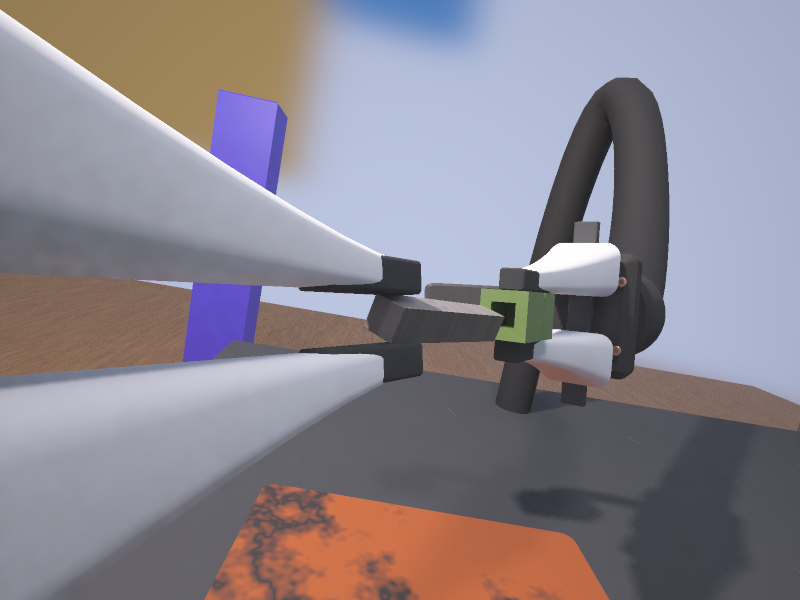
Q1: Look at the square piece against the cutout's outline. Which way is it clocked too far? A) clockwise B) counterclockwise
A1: A
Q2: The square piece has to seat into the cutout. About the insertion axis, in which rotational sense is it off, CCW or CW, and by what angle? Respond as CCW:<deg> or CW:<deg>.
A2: CW:19.6
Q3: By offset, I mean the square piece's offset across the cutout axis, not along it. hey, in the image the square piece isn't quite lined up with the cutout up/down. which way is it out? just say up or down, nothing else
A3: down
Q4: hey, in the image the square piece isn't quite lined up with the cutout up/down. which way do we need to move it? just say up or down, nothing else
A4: up
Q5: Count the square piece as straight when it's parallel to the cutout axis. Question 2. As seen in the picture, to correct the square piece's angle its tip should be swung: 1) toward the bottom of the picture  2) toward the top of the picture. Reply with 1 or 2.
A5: 2
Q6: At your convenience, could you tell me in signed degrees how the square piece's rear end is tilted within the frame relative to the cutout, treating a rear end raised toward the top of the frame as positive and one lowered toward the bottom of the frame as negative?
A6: +2.5°
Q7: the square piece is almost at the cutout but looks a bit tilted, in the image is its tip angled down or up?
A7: its tip is angled down.
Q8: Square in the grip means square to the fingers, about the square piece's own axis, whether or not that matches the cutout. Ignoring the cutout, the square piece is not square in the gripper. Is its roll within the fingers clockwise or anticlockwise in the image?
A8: Clockwise
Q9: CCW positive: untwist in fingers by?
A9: +25.8°
